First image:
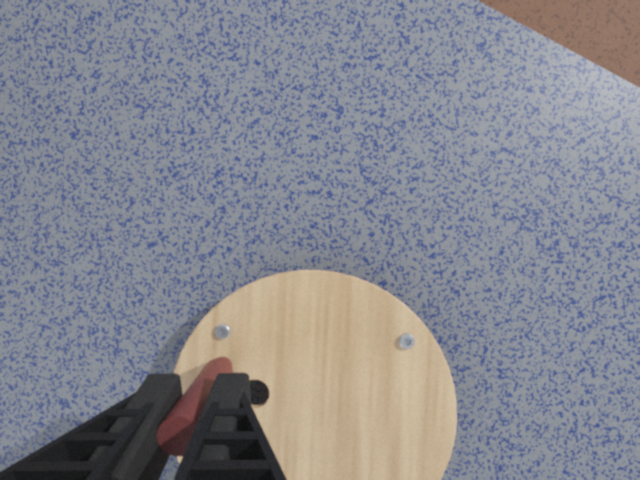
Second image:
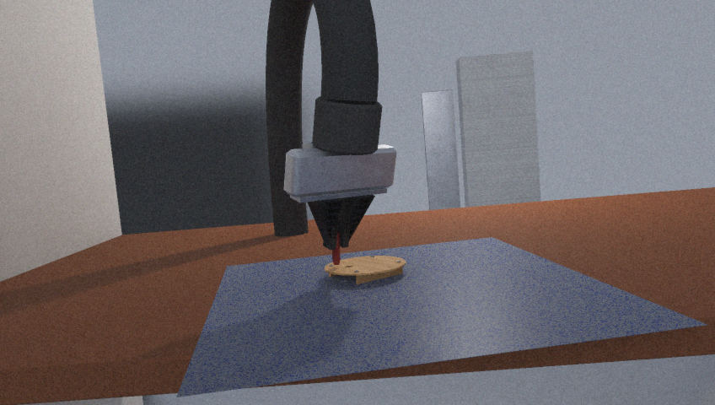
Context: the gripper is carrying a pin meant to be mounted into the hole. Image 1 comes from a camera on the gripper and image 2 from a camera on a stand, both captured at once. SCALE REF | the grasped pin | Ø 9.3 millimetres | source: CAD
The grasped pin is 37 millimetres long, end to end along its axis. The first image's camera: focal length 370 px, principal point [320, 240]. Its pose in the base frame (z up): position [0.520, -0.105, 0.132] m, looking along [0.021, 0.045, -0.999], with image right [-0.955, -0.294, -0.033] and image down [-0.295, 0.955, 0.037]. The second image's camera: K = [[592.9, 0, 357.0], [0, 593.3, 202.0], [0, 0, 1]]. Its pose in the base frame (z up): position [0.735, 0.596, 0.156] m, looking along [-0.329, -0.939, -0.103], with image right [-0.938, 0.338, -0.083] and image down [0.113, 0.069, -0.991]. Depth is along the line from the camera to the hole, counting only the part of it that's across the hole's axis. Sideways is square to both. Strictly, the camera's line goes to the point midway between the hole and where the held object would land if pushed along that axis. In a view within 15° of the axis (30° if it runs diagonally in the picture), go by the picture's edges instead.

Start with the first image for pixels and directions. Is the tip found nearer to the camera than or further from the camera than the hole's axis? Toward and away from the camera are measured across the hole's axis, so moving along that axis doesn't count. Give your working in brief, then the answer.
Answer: The first image: tip at [222, 365], hole at [255, 393]
The second image: tip at [336, 264], hole at [348, 266]
Let g be the gap along the axis, d the offset away from the first image's camera, and s the offset to the right in the first image
s ≈ -13.7 mm
In the first image it looks -3.3 mm out along the axis: 0.45 g + 0.89 d + 0.1 s = -3.3
In the second image it looks 3.5 mm out along the axis: 0.98 g - 0.21 d + 0.01 s = 3.5
Solving: g = 2.9 mm, d = -3.6 mm
So: nearer

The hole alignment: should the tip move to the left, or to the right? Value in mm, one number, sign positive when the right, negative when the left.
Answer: 13.7

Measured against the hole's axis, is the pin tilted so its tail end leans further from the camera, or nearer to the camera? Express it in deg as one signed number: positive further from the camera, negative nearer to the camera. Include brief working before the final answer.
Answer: If it were straight, the pin would be seen about 26° from end-on
It's seen about 27° from end-on
Its tail end leans 27 - 26 = 1° further from the camera, so its tip points nearer to the camera
So: 1

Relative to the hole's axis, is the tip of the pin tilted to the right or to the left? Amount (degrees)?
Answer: 3 degrees left
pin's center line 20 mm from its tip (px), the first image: [203, 397]
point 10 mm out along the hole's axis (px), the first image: [248, 408]
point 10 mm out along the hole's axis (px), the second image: [348, 258]
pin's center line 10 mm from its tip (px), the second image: [336, 256]
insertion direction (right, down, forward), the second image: [0.08, 0.99, 0.10]
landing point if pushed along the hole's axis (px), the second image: [336, 267]
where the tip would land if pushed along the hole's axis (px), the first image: [225, 362]
